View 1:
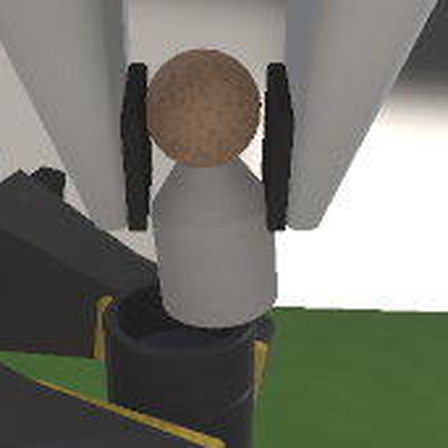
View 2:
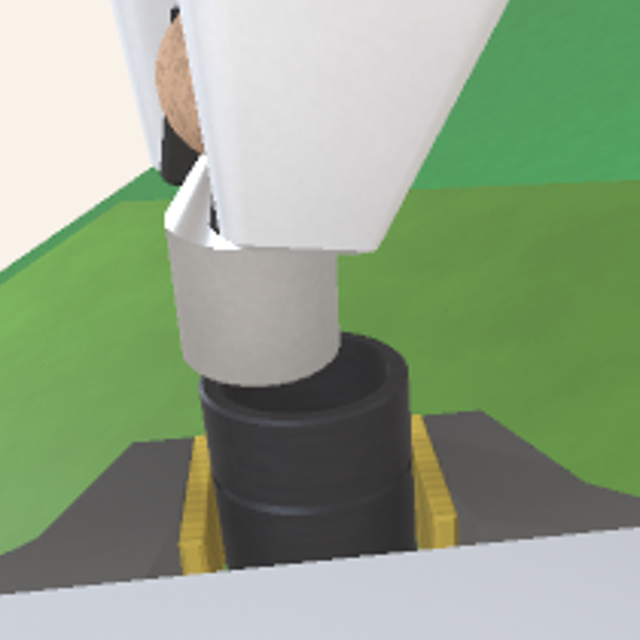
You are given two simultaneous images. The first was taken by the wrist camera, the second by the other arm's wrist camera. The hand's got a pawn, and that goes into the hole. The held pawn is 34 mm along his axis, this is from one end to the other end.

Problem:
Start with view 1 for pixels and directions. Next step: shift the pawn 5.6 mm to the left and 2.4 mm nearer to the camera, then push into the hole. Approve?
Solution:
Not yet. Tilt the pawn's back end 5 deg to the right, pivoting on its leading end. Then make that move, and slide it straight in.
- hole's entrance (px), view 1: [179, 312]
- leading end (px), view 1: [220, 298]
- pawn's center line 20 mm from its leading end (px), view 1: [207, 163]
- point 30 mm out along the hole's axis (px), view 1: [175, 96]
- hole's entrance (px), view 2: [303, 371]
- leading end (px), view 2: [261, 348]
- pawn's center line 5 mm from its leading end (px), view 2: [258, 305]
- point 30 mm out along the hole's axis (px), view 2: [271, 58]
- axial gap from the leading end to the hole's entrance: 0.8 mm
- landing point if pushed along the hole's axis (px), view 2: [262, 356]
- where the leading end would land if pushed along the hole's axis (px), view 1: [220, 303]
